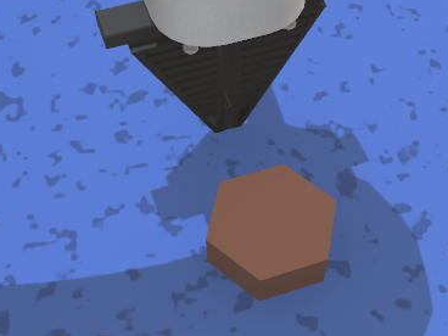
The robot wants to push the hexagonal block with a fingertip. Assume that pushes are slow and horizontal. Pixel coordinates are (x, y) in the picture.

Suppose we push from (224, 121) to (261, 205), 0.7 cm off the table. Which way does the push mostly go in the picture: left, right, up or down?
down

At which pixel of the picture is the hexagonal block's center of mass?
(271, 231)

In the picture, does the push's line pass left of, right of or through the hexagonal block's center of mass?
Through it

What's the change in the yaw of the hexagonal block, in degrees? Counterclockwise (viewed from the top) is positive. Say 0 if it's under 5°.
0
